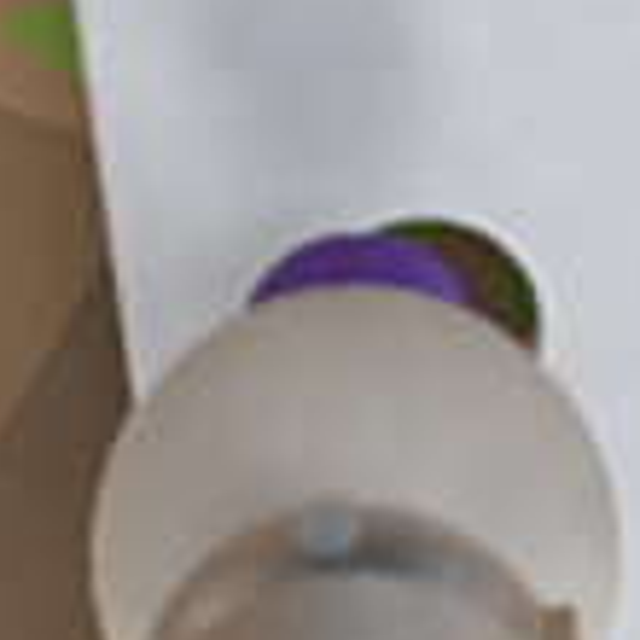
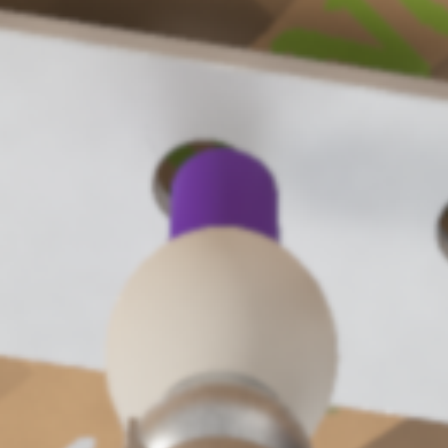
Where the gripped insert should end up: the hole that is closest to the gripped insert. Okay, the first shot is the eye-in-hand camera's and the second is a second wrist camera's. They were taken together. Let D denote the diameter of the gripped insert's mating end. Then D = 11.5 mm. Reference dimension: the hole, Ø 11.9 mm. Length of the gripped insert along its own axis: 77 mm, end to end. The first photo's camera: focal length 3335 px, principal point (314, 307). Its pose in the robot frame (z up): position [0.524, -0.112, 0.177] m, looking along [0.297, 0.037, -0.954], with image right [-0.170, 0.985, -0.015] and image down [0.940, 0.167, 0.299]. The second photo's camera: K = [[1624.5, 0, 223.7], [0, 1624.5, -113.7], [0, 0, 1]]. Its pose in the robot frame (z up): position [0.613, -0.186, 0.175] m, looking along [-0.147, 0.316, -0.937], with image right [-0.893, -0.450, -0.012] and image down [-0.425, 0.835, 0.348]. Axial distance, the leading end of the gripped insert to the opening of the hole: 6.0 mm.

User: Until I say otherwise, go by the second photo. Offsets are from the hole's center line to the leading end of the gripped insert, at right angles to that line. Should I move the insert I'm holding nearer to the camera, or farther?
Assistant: I should move it farther.
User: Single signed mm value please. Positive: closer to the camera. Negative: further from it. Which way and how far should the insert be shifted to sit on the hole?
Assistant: -2.9
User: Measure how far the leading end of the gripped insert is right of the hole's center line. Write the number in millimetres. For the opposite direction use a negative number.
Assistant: 2.2
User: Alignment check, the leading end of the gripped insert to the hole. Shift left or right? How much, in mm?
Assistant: left, 2.2 mm
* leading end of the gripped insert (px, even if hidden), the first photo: (357, 341)
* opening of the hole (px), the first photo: (424, 331)
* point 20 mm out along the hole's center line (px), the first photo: (432, 468)
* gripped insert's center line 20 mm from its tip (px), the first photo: (356, 486)
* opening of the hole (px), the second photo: (205, 186)
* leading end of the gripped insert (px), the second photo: (225, 192)
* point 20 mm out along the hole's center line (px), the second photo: (200, 290)
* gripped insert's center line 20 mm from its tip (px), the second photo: (222, 302)
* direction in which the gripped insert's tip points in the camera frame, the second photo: [0.01, -0.35, 0.94]
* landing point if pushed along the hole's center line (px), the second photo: (225, 164)
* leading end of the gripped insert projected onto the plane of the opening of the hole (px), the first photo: (358, 304)
